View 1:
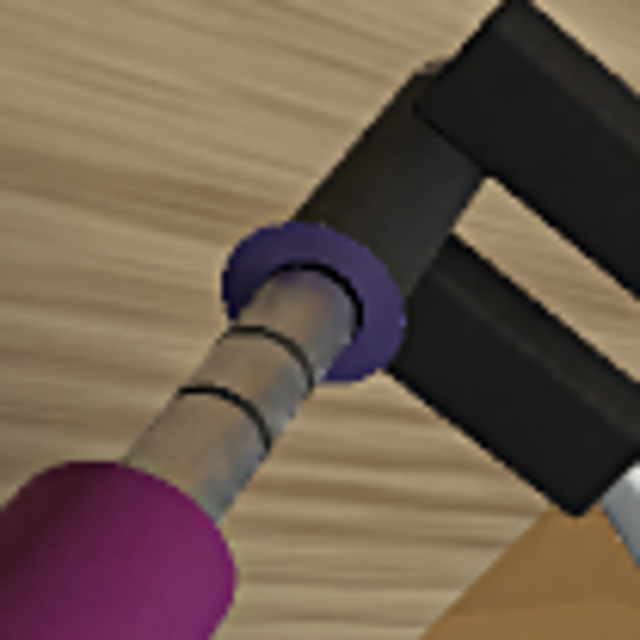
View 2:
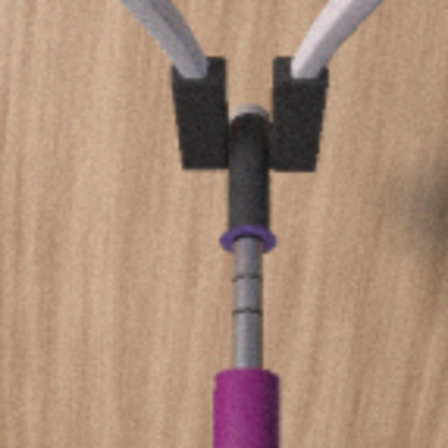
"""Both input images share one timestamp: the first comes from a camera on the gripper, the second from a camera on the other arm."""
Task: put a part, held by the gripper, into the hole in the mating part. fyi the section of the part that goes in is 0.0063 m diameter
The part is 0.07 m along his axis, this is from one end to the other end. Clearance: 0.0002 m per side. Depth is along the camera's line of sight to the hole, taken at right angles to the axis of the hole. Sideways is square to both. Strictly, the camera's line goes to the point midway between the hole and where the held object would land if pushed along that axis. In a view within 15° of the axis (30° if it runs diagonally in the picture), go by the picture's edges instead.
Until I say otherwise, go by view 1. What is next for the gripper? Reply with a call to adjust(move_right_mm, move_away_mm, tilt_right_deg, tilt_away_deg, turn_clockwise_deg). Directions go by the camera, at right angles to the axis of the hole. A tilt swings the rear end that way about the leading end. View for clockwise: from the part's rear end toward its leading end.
adjust(0.1, 0.1, 0, 0, 0)
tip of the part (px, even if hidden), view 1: x=312, y=305
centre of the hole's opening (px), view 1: x=313, y=305
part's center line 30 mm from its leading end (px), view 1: x=120, y=557
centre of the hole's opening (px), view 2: x=248, y=241
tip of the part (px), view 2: x=248, y=242
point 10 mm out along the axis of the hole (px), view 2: x=248, y=284
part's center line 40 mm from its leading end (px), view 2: x=246, y=429
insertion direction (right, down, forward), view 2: [0.01, -0.90, 0.43]
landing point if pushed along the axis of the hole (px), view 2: x=248, y=241
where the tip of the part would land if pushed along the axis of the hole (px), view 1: x=313, y=304
